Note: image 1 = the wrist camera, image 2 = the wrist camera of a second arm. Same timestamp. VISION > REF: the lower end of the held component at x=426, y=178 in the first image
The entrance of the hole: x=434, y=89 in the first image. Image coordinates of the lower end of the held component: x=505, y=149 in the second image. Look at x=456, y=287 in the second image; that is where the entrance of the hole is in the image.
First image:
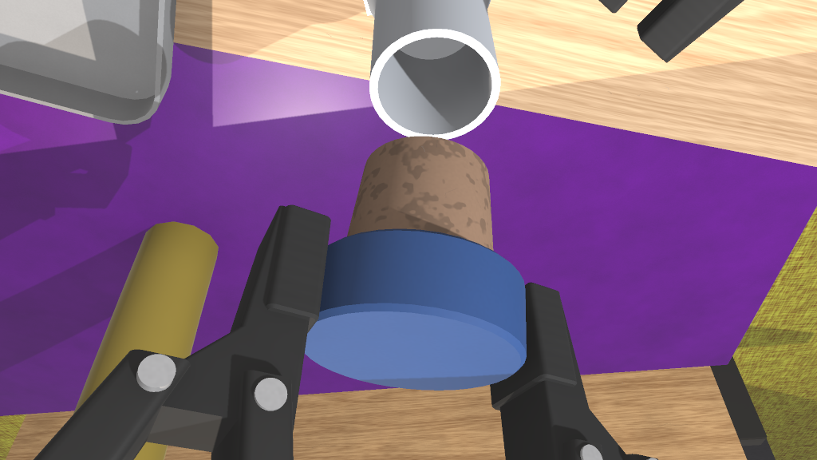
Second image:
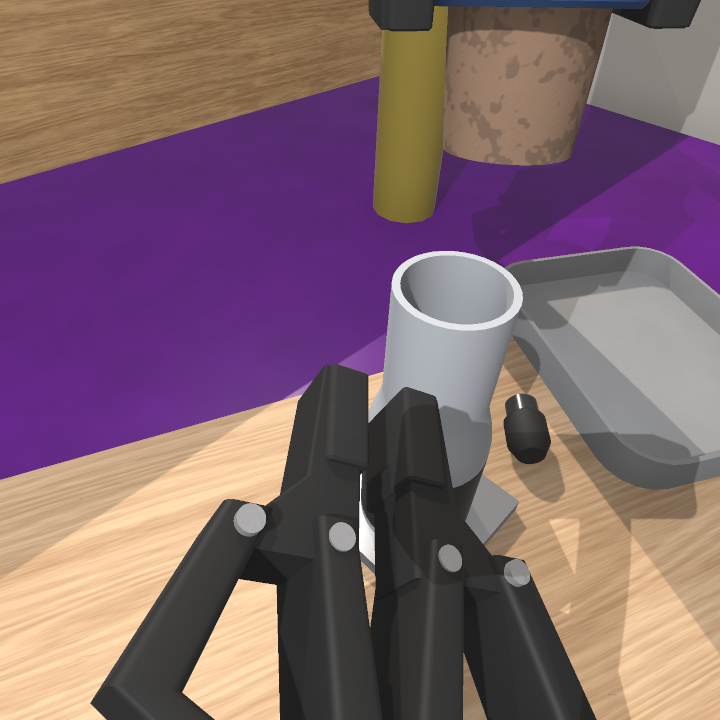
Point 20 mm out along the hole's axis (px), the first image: x=437, y=134
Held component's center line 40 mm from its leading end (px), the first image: x=410, y=340
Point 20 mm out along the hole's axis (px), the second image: x=469, y=225
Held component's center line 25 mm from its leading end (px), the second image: x=525, y=22
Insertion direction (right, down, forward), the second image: [-0.03, 0.71, 0.70]
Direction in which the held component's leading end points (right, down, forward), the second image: [-0.01, 0.83, 0.56]
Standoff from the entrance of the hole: 40 mm
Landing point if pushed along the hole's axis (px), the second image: x=473, y=289
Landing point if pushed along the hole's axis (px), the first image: x=423, y=79

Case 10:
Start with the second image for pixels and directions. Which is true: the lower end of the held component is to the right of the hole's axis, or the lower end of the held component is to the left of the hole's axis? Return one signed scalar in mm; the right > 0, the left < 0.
+5

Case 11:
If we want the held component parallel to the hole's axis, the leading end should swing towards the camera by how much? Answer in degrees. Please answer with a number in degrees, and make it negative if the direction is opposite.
-10

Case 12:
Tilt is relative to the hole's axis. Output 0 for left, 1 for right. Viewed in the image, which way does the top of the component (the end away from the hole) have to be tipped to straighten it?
1

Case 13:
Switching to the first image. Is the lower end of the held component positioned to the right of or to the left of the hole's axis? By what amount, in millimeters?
Left, 3 mm

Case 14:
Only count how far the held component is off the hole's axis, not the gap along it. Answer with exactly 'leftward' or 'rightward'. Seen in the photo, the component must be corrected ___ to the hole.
rightward

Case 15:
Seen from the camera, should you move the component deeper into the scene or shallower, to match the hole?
Deeper
